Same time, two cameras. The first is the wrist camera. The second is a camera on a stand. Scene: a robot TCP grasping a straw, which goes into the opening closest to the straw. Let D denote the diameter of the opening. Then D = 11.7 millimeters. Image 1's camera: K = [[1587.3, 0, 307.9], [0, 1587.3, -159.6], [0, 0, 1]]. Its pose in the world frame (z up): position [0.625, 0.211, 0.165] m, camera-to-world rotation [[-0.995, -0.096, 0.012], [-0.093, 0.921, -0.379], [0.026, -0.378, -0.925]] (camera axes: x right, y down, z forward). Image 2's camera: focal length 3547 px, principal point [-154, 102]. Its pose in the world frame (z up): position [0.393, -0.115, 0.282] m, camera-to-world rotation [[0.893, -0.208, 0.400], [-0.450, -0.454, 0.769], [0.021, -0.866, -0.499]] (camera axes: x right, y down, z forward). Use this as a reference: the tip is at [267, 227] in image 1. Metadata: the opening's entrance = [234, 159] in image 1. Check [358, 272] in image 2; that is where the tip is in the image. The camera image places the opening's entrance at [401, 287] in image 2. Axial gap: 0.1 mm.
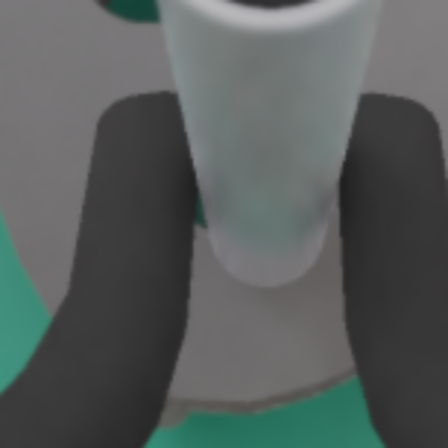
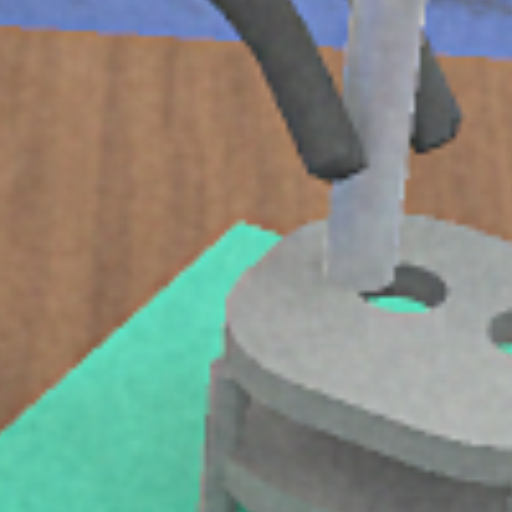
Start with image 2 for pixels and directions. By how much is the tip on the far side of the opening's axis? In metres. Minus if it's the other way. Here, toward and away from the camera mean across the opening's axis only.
0.002
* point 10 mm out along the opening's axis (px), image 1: [232, 132]
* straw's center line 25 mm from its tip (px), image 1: [268, 166]
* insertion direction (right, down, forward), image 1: [-0.03, 0.38, 0.93]
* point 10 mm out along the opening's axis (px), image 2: [409, 220]
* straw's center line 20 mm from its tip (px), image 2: [373, 137]
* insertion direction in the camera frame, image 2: [-0.02, 0.87, 0.50]
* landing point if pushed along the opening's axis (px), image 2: [358, 273]
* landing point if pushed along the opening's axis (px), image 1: [267, 227]
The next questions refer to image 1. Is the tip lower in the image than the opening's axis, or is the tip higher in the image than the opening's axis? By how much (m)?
0.005 m lower
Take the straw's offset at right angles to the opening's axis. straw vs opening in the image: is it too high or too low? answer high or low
low
